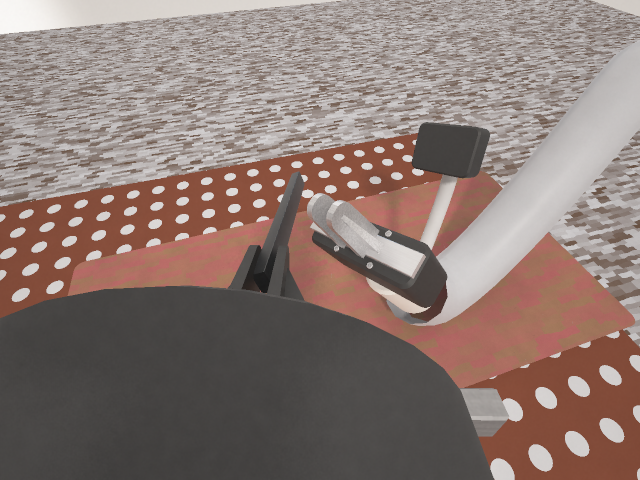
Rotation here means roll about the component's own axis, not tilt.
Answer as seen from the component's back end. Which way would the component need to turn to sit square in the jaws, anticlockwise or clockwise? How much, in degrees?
22 degrees clockwise
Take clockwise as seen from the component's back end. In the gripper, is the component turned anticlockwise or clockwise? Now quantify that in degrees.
22 degrees anticlockwise
